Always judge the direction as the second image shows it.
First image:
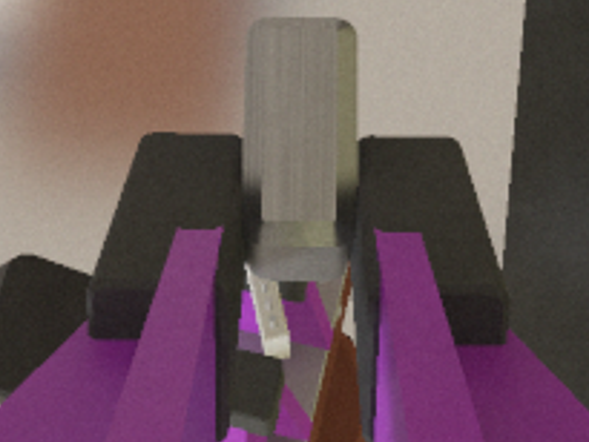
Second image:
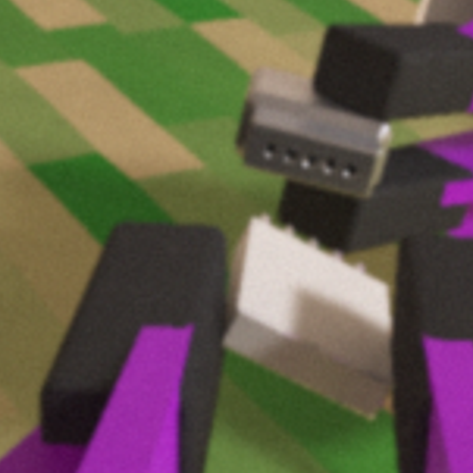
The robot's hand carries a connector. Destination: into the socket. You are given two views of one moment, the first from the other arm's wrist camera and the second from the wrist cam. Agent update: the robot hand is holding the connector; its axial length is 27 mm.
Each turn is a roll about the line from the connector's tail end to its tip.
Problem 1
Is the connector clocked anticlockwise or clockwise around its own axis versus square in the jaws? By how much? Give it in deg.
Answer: 25.9 degrees clockwise
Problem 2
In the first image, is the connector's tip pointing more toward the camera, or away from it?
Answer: Toward
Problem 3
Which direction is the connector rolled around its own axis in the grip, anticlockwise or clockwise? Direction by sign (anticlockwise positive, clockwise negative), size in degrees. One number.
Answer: -25.9
